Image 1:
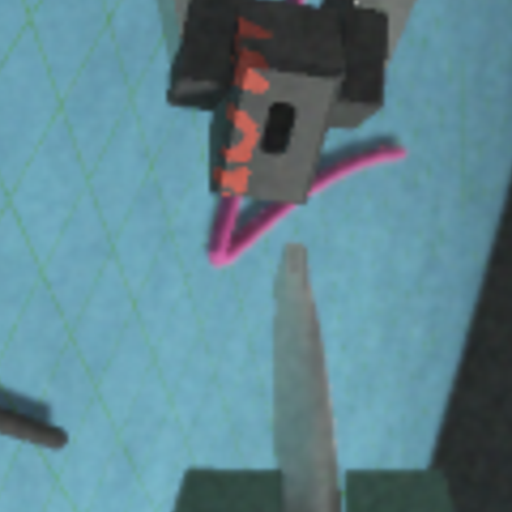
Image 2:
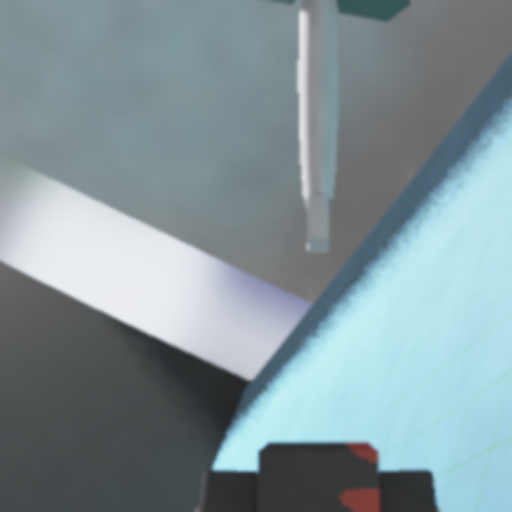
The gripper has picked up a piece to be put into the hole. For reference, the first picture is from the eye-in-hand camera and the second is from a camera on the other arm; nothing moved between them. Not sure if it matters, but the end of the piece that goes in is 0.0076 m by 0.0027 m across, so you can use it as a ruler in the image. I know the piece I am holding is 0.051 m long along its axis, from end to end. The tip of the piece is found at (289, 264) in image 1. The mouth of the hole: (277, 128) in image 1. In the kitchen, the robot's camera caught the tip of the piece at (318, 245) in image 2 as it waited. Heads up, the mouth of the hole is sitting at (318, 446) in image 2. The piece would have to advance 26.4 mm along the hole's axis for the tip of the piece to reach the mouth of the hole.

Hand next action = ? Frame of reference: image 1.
It's lined up and straight, so slide it straight in.
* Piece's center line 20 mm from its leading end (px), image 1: (299, 393)
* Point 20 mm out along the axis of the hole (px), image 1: (286, 228)
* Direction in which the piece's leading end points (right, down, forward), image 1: [-0.07, -0.68, 0.73]
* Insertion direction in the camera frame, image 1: [-0.07, -0.68, 0.73]
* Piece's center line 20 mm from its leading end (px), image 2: (318, 107)
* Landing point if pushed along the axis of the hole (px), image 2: (318, 446)
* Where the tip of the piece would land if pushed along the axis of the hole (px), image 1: (278, 128)
